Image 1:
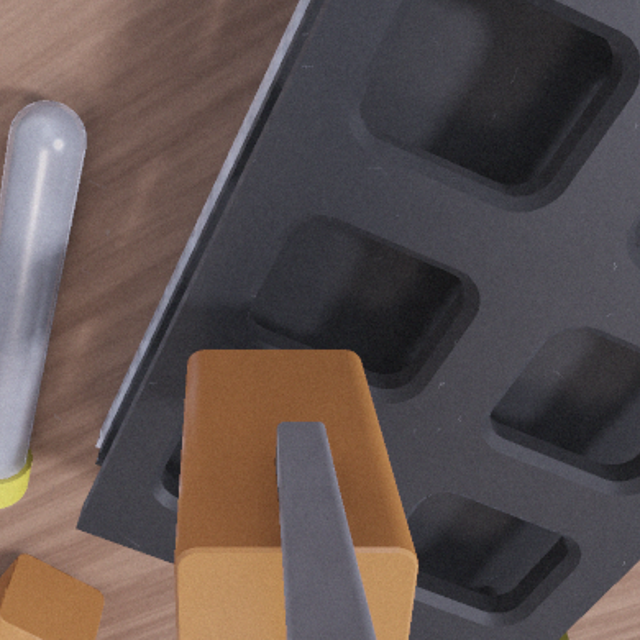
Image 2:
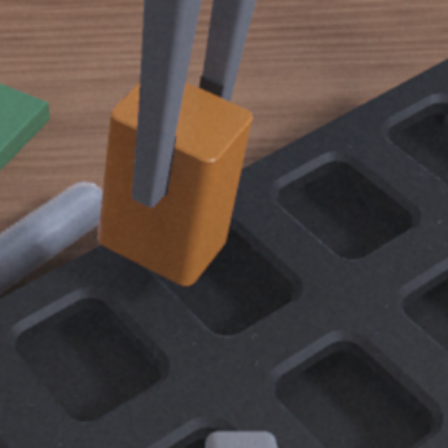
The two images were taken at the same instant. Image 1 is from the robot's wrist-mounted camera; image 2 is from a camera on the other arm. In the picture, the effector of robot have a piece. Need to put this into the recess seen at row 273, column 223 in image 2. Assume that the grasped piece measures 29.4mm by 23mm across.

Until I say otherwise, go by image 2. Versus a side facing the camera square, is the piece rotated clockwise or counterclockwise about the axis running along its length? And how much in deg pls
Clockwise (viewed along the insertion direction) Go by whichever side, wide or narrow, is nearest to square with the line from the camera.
Clockwise, 23°

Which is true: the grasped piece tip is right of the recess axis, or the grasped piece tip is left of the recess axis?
Left

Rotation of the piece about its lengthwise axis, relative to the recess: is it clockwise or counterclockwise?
Counterclockwise

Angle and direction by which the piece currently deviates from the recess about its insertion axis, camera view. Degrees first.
23° counterclockwise

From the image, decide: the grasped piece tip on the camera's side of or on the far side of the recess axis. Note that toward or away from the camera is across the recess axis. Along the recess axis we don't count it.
Camera's side

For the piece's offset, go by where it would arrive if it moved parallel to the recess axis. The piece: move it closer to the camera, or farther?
Farther

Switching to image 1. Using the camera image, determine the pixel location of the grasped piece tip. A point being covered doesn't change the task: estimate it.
(272, 404)

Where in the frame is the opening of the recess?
(354, 315)

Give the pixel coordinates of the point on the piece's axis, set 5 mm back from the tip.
(274, 422)

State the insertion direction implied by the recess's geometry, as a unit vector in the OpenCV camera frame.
[0.08, -0.48, 0.87]

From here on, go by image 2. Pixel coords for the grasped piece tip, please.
(161, 239)

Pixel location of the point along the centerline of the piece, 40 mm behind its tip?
(179, 128)

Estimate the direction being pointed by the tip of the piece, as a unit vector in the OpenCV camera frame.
[-0.09, 0.72, 0.69]

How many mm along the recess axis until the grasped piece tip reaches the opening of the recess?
15.0 mm

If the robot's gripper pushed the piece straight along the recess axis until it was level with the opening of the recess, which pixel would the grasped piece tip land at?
(161, 276)

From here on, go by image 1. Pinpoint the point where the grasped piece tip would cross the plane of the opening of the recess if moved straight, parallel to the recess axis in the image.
(275, 353)
